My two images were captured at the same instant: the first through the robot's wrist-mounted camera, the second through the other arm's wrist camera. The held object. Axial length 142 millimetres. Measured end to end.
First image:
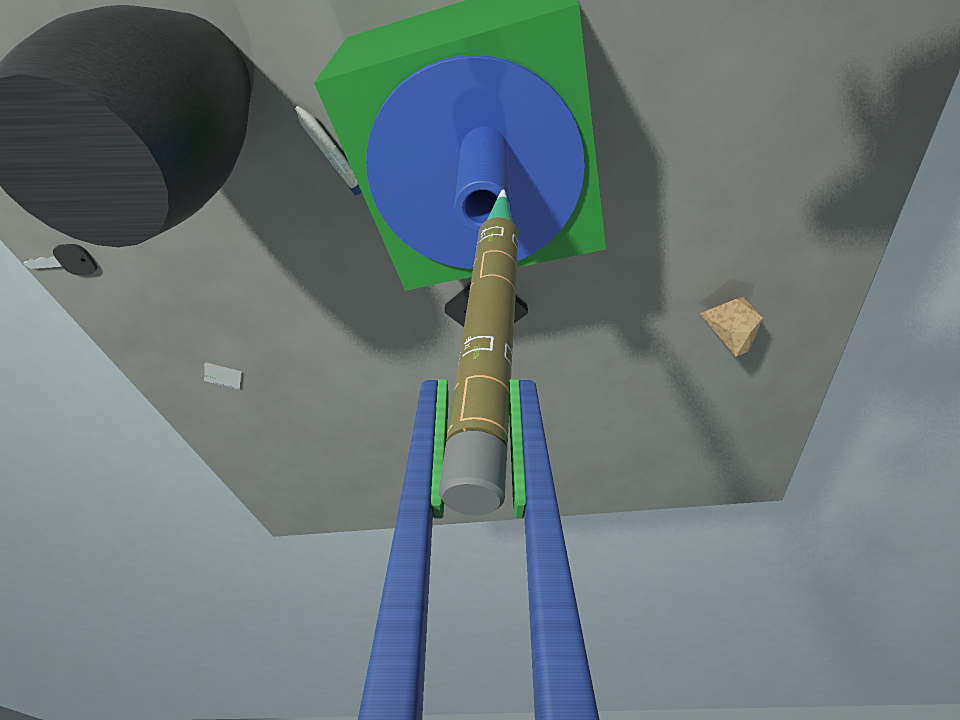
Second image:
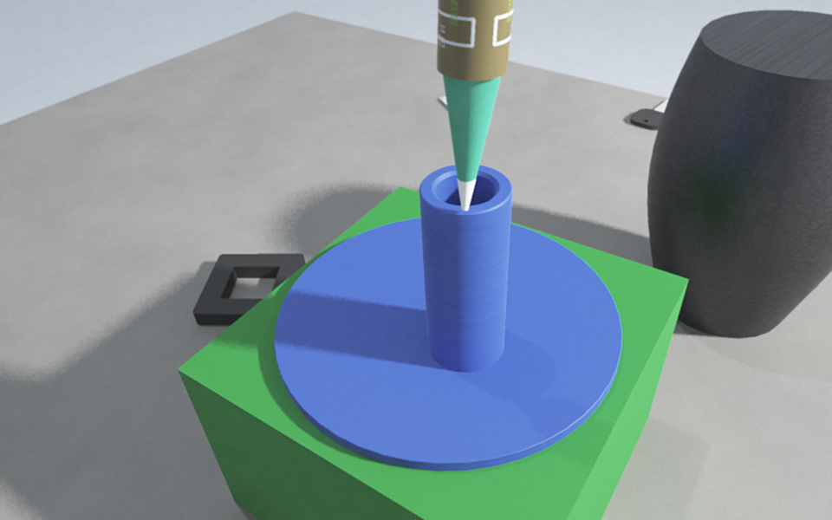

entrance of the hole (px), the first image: (482, 208)
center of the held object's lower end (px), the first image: (503, 191)
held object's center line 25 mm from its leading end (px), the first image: (499, 222)
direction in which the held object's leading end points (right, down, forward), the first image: [0.08, -0.70, 0.71]
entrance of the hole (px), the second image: (465, 186)
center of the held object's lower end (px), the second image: (464, 209)
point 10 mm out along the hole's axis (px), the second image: (465, 151)
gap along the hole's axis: 1 mm
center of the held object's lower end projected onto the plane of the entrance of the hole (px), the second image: (464, 213)
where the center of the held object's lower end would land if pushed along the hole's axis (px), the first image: (503, 189)

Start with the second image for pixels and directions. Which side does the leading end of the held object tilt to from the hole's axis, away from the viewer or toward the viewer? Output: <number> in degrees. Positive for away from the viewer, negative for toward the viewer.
-2

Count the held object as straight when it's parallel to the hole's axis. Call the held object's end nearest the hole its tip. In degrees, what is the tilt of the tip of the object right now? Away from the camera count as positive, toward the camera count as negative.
-2°

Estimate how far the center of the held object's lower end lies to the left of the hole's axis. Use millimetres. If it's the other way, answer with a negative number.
0

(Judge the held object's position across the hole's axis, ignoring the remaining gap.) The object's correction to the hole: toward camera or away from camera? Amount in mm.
Away from camera, 12 mm.

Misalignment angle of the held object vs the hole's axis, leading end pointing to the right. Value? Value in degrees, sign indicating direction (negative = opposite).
-3
